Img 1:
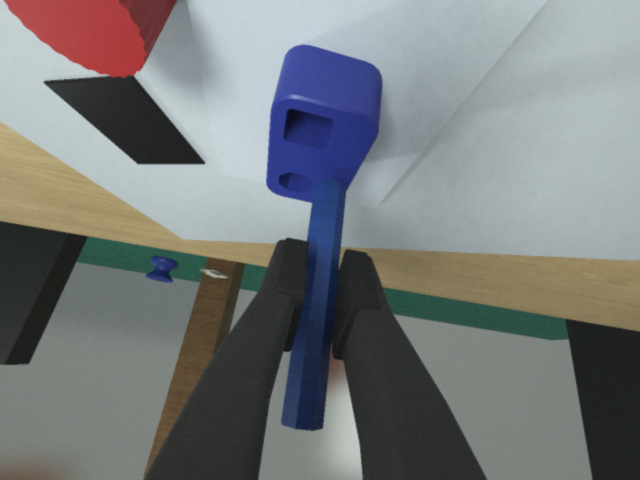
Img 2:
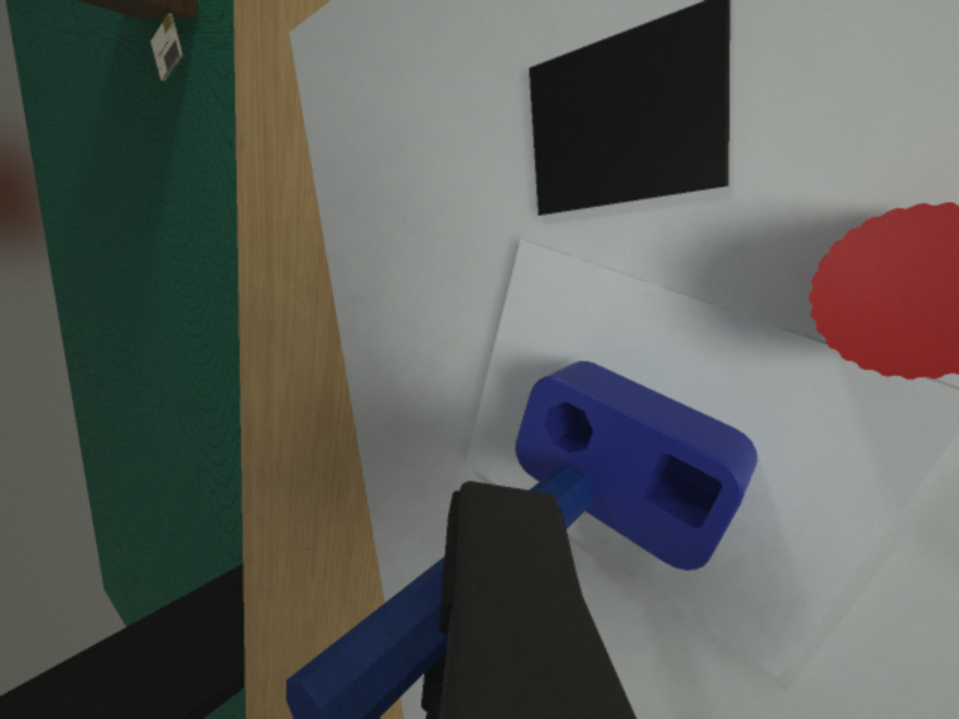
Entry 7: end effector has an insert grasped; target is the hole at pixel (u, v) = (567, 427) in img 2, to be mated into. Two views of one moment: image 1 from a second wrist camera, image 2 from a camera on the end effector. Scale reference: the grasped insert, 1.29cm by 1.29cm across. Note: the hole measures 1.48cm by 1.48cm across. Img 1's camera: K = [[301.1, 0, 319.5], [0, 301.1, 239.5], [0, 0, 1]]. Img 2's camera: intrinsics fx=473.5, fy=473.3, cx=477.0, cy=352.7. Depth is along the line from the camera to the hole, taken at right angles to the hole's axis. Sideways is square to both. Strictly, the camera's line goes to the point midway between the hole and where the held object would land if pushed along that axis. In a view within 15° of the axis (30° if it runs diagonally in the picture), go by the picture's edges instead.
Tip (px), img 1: [330, 188]
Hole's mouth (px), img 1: [295, 183]
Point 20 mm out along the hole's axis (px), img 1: [287, 223]
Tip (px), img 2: [572, 487]
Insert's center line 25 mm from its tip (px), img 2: [525, 529]
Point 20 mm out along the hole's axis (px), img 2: [532, 452]
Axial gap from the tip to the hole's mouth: 4 mm
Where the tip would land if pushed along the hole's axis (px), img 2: [578, 481]
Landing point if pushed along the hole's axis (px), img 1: [331, 180]
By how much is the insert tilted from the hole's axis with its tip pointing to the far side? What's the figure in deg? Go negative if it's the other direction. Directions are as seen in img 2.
-2
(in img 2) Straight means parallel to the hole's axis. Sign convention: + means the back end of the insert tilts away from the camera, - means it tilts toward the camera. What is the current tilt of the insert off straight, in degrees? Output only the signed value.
+2
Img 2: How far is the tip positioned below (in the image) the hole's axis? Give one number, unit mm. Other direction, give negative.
14
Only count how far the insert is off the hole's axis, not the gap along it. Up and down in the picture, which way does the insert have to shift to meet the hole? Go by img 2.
Up
